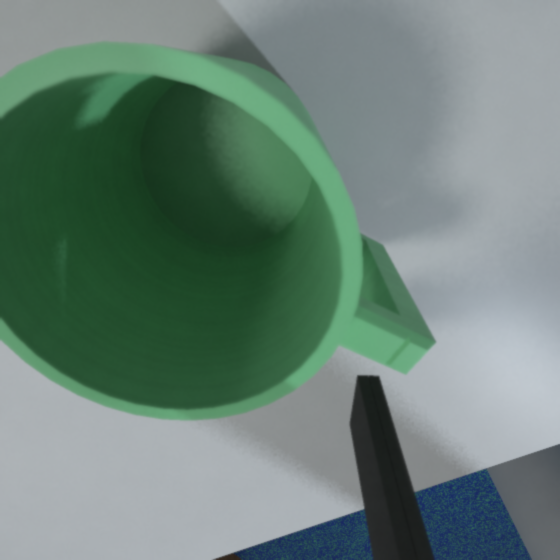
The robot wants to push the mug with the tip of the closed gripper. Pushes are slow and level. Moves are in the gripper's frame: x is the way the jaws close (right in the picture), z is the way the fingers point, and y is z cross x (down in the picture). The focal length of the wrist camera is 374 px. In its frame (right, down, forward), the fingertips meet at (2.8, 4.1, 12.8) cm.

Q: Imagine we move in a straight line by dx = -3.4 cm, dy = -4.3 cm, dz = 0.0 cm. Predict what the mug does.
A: It slides along with almost no turn.
